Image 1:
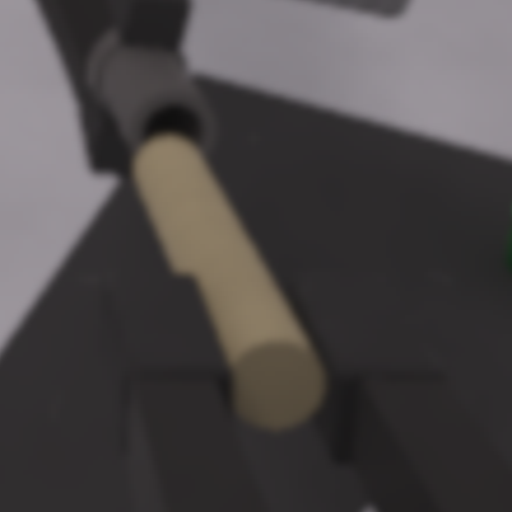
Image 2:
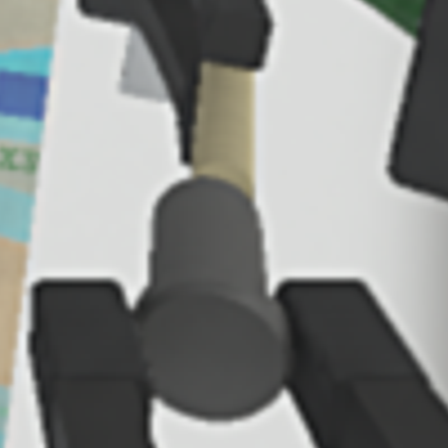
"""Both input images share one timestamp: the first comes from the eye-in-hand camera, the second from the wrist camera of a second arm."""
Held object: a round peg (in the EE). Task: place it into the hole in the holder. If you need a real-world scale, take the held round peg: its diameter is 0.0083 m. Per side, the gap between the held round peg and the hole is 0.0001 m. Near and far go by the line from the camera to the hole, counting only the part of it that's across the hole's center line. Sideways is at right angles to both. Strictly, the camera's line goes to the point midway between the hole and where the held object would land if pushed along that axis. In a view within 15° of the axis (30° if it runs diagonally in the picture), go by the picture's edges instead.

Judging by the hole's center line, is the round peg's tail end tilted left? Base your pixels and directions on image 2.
No

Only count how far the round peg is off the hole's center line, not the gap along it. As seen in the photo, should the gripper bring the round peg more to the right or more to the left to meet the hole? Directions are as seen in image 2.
It should bring it more to the left.

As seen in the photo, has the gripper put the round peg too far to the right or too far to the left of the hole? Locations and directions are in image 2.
It has put it too far to the right.

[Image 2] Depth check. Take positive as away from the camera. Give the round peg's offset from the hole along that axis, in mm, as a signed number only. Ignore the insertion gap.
+5.5

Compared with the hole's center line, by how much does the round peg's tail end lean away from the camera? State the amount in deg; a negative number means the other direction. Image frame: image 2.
3

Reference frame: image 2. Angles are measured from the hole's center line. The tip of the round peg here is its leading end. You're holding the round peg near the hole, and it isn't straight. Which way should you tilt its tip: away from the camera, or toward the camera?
away

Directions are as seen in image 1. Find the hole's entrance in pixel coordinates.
[172, 132]

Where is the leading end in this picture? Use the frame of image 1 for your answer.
[168, 169]

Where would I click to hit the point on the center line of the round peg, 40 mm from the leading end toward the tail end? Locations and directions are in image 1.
[254, 341]

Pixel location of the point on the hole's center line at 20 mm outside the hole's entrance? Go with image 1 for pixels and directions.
[212, 201]

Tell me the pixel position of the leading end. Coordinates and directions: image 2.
[222, 193]

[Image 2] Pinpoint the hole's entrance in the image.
[206, 225]

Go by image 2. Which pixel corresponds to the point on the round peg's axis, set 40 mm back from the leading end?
[228, 82]

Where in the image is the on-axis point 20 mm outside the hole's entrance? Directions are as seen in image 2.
[204, 145]

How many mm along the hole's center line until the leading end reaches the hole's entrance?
17.7 mm

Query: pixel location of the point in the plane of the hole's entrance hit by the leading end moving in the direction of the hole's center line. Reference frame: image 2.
[225, 269]

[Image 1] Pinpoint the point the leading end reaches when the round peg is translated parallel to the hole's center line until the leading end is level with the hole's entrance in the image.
[137, 111]
